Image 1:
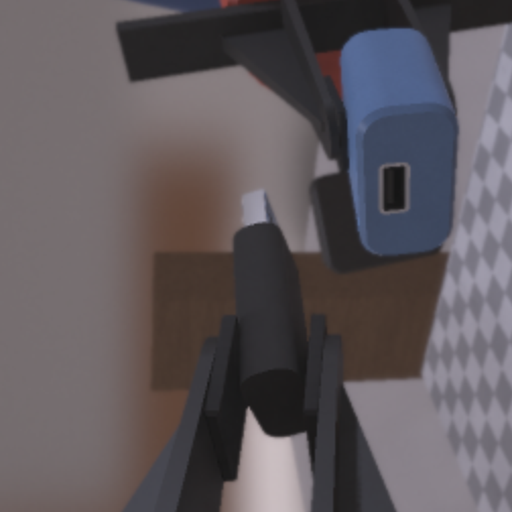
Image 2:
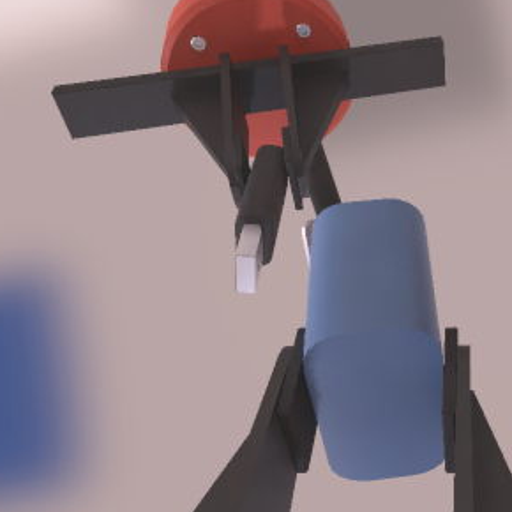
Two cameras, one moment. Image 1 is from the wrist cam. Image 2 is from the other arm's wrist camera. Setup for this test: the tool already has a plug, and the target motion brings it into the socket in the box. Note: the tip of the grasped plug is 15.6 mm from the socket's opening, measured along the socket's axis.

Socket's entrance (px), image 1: [394, 188]
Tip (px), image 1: [262, 214]
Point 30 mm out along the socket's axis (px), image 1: [417, 287]
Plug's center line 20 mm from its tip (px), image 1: [269, 286]
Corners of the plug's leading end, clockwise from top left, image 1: [240, 194], [263, 187], [282, 232], [260, 239]
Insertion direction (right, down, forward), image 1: [-0.12, -0.64, 0.76]
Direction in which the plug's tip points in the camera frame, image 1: [-0.17, -0.61, 0.78]
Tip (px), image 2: [245, 274]
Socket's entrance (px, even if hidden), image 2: [361, 278]
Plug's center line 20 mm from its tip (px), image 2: [258, 222]
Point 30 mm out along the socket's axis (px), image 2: [360, 193]
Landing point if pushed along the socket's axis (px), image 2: [236, 324]
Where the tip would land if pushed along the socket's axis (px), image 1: [260, 165]
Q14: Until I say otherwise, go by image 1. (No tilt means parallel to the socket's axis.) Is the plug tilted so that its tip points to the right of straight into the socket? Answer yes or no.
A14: no
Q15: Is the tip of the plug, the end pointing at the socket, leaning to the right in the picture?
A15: No
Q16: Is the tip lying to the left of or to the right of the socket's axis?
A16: Left
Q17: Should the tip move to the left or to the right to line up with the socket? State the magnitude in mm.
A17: Right, 28 mm
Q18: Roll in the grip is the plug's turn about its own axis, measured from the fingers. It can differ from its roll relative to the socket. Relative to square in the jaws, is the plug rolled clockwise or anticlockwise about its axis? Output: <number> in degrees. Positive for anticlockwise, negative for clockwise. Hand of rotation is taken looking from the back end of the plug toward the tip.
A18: 11.7
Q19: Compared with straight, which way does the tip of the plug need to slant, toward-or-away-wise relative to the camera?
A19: Toward the camera
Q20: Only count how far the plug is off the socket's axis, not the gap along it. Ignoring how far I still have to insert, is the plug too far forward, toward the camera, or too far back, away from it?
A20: It's too far forward.
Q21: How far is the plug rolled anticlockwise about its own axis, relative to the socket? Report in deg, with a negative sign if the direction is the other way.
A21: 11.4
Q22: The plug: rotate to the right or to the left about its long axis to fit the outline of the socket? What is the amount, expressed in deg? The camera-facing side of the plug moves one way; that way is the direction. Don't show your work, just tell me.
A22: Right, 11.4°
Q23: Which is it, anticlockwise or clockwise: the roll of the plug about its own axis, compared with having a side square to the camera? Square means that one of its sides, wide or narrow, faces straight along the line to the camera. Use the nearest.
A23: Anticlockwise
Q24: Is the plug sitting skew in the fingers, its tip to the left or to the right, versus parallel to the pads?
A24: Left
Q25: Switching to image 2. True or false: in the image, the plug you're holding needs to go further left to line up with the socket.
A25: False
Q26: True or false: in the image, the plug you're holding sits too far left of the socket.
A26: True
